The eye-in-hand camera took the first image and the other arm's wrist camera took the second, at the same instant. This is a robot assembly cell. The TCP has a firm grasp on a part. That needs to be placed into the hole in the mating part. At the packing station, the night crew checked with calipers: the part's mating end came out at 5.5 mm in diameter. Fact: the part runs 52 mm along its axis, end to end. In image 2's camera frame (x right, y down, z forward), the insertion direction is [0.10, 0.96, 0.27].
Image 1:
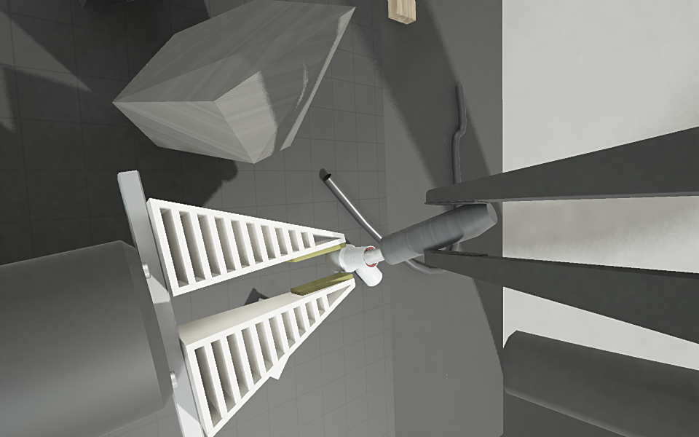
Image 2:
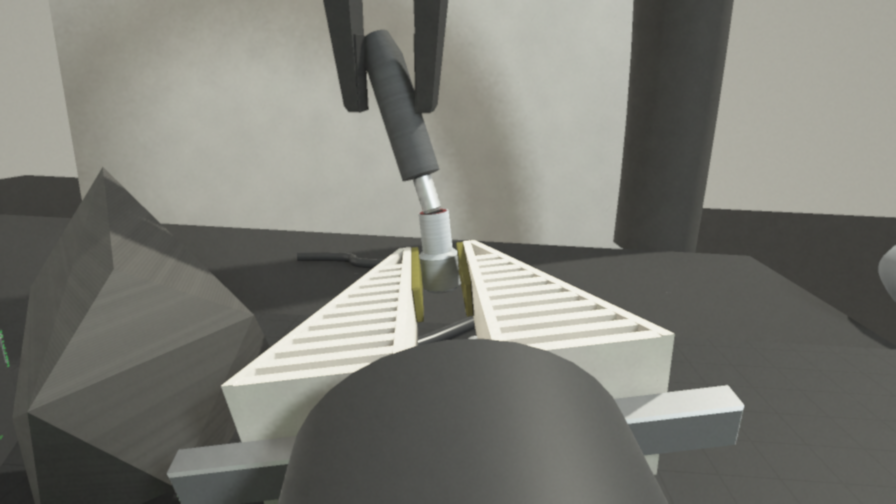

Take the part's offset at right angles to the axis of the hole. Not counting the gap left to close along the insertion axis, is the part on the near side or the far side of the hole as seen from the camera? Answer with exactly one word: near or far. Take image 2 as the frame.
near

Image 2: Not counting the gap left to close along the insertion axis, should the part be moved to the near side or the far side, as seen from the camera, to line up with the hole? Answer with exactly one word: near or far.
far

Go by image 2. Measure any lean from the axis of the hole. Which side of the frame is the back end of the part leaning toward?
Left

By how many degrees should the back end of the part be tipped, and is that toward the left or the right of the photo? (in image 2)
12°, toward the right.

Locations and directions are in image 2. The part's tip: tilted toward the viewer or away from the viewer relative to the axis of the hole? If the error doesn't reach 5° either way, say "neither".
Toward

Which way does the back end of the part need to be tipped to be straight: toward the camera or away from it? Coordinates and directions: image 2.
The back end needs to be tipped toward the camera.
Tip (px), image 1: [366, 258]
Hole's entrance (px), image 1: [371, 257]
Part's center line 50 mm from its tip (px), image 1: [485, 215]
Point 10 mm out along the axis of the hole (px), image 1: [389, 256]
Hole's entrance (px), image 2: [433, 211]
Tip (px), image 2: [432, 211]
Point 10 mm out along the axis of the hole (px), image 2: [429, 178]
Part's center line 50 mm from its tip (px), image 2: [378, 43]
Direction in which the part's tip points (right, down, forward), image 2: [0.31, 0.95, 0.05]
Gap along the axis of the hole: 1 mm
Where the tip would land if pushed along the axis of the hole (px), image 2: [433, 214]
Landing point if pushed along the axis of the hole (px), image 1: [365, 258]

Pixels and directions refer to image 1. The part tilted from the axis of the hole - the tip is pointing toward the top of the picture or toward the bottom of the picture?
Down

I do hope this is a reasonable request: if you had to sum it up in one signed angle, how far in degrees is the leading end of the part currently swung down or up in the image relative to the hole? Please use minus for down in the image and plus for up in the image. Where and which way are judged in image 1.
-14°
